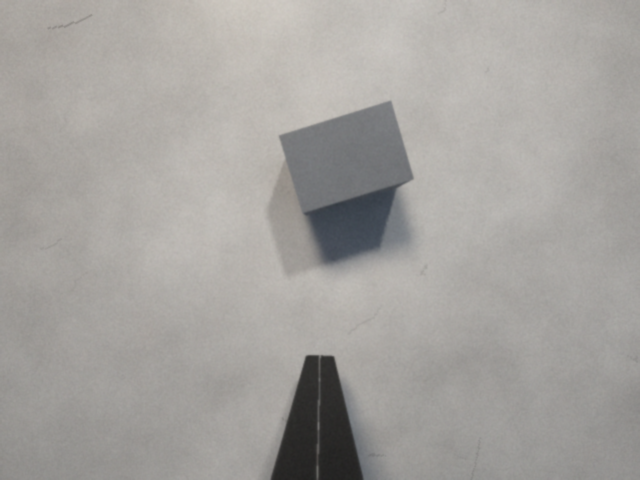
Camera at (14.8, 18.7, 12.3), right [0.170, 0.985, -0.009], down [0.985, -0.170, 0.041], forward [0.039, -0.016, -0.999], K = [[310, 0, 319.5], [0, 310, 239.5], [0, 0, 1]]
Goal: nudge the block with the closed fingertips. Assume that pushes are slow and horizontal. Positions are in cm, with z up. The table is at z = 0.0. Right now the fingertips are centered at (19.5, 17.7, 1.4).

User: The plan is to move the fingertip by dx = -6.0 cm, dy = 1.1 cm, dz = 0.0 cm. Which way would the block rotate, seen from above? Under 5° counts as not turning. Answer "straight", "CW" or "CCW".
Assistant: CW

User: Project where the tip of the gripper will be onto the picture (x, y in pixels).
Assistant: (320, 192)

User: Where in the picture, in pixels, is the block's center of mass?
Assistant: (343, 164)
